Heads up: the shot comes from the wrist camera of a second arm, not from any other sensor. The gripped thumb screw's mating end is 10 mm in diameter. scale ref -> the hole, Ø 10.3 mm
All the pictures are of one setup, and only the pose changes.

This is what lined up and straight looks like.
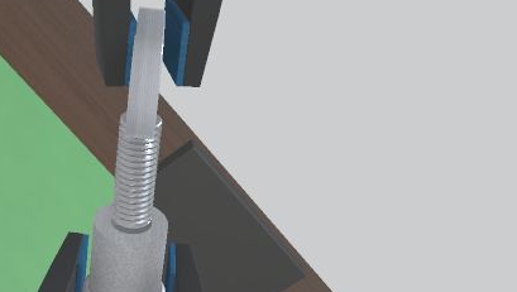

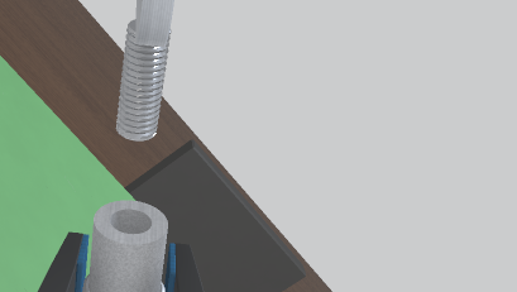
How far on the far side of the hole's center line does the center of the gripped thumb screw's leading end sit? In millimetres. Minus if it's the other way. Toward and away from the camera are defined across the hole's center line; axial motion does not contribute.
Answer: 4.3
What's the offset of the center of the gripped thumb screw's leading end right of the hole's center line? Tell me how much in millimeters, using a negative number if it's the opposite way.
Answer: -0.9

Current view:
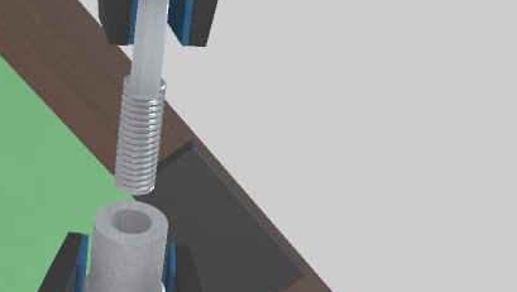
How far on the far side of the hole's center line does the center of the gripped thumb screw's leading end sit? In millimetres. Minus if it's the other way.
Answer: 0.0
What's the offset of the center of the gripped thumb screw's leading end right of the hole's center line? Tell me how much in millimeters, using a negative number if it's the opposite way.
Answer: -0.1

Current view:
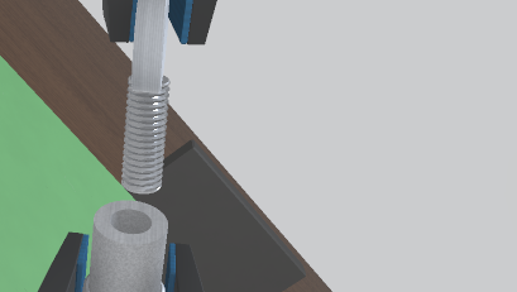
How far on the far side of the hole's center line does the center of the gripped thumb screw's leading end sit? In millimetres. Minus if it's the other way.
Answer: 1.6
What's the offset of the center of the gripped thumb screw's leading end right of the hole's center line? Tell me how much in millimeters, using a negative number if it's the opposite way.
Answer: 1.6

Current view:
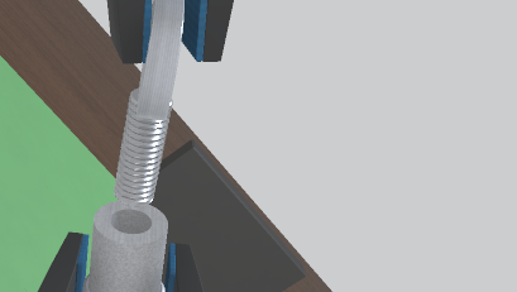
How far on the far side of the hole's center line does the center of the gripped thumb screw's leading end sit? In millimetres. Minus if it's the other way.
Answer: -0.1
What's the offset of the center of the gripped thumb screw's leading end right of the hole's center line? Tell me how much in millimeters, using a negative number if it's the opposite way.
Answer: 0.0

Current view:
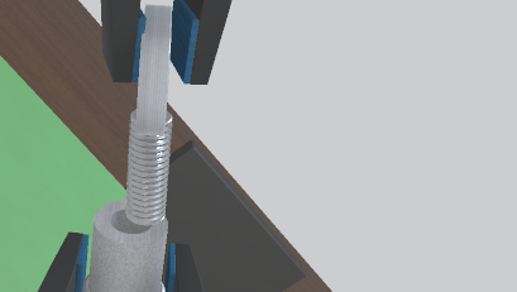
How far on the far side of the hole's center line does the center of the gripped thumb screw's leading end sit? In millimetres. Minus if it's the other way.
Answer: 0.8
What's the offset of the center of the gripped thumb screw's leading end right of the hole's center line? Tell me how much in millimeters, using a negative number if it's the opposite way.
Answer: 3.3

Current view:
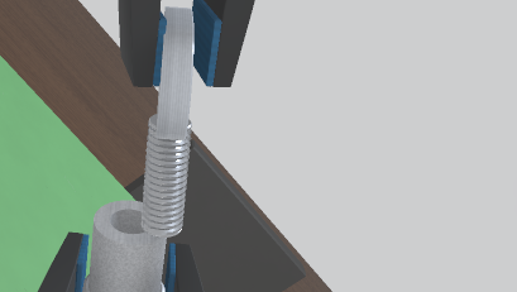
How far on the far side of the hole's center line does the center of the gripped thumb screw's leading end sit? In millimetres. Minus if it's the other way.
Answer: -5.6
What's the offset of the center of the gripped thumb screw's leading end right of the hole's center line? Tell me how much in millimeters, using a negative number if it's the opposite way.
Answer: 7.5

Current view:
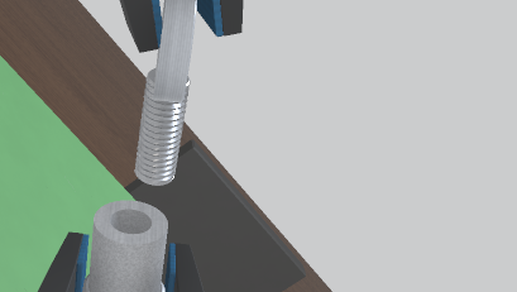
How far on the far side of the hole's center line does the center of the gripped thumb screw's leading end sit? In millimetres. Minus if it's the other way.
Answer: 2.9
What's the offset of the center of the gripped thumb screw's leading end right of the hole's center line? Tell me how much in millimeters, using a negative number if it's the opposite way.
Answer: 4.5
